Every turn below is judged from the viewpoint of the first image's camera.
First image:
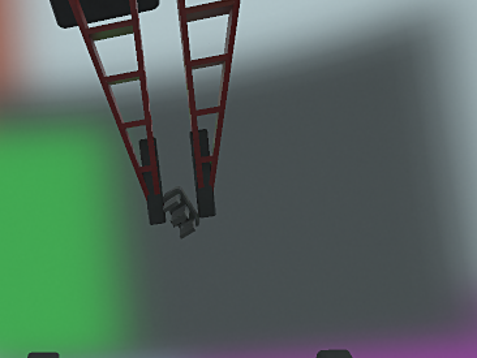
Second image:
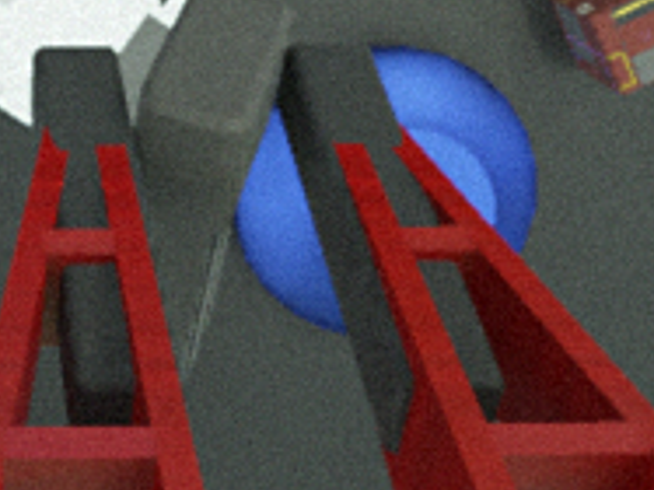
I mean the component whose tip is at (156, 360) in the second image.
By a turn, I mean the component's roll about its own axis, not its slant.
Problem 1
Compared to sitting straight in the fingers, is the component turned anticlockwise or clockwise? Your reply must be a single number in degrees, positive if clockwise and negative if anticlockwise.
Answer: -24
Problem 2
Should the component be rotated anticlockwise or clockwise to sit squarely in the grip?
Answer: Clockwise
